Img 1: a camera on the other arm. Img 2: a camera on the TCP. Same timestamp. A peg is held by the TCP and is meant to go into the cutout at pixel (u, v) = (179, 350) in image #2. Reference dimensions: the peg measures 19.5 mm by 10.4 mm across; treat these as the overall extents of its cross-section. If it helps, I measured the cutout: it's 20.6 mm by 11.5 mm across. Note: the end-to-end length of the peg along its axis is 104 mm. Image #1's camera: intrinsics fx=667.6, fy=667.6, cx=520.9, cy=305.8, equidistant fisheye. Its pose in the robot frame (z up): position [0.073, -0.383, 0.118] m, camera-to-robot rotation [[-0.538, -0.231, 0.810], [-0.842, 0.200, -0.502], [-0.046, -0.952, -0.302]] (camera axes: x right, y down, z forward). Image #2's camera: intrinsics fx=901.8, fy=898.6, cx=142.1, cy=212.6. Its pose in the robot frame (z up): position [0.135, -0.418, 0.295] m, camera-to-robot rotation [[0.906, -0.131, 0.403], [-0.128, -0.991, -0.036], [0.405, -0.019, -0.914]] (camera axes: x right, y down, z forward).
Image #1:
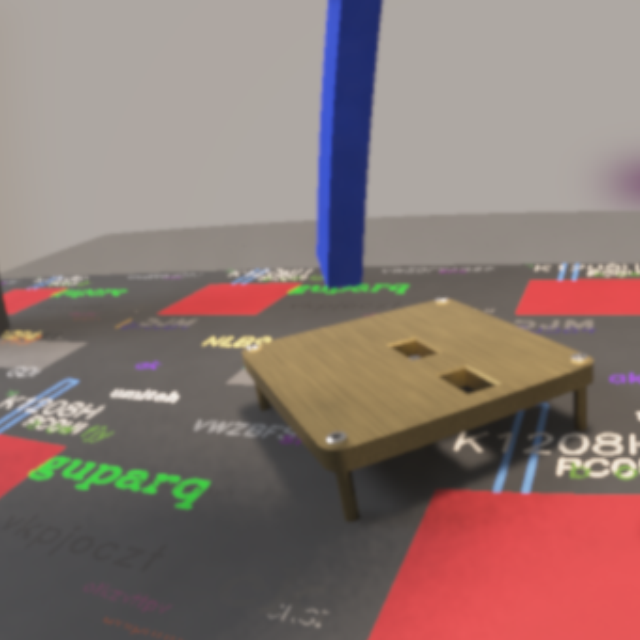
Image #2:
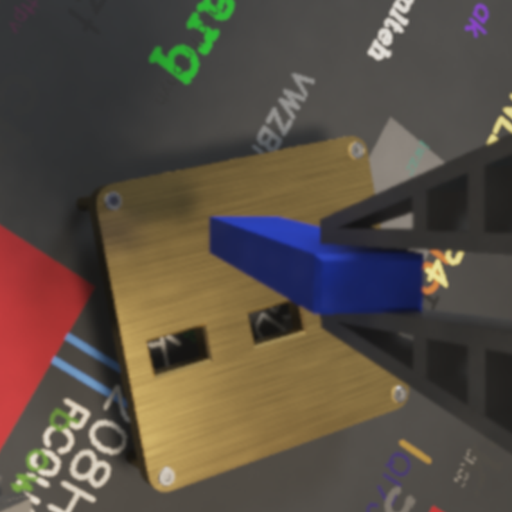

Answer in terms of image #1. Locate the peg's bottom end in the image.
(338, 273)
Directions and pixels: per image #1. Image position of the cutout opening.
(467, 378)
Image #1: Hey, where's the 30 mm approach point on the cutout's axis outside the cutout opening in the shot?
(460, 294)
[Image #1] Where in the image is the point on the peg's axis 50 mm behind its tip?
(345, 112)
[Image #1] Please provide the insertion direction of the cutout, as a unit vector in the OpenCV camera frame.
[0.05, 0.95, 0.30]
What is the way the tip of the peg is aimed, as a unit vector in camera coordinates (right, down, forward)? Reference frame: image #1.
[-0.16, 0.84, 0.52]
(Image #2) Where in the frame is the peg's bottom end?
(242, 234)
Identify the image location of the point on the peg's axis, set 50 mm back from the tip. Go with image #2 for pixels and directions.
(288, 252)
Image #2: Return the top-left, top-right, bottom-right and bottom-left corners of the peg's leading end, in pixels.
(212, 219), (272, 219), (271, 248), (212, 248)
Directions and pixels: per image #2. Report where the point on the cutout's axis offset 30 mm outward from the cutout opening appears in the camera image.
(224, 363)
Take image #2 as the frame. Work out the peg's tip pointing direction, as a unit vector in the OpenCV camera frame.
[-0.10, -0.06, 0.99]
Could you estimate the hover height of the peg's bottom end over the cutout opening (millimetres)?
44 mm
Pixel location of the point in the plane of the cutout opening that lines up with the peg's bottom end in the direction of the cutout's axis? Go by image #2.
(175, 233)
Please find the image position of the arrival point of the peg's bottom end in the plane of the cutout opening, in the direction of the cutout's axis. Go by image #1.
(356, 404)
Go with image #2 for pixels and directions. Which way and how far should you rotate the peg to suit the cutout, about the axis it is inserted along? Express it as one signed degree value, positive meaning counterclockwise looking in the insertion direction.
+11°
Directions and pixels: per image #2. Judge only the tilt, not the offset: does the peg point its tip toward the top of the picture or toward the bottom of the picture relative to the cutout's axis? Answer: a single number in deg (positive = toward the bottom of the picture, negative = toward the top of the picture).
-7
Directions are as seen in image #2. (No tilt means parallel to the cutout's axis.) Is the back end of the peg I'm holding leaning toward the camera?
Yes.
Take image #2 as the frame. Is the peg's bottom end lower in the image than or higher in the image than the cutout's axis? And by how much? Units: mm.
Higher, 38 mm
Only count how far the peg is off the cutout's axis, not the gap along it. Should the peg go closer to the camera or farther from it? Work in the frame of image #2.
Farther
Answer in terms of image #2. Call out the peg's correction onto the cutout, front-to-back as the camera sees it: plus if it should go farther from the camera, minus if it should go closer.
+7 mm
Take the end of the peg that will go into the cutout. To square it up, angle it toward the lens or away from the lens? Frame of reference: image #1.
Toward the lens
